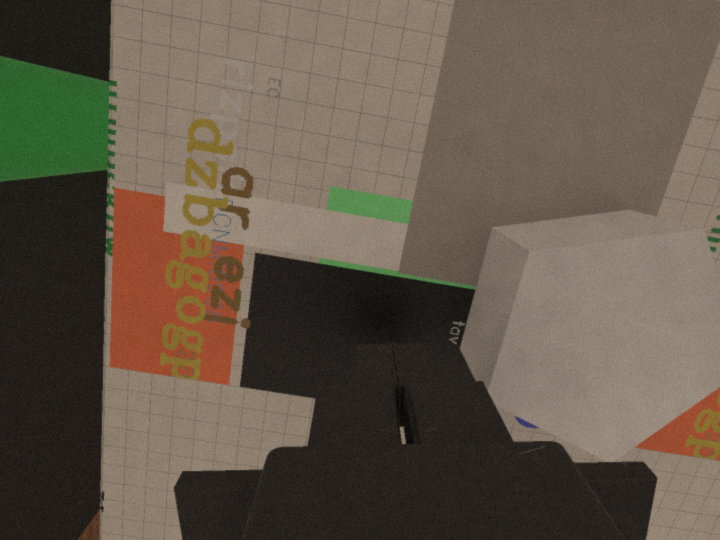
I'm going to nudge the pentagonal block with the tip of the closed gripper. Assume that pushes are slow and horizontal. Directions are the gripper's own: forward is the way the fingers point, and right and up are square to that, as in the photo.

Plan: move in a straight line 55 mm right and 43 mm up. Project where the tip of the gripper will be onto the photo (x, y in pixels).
[552, 240]

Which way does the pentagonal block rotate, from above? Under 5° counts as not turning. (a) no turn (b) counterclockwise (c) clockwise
c

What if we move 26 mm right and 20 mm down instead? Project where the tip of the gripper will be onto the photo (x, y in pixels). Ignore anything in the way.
[460, 406]

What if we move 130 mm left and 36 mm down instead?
[58, 451]
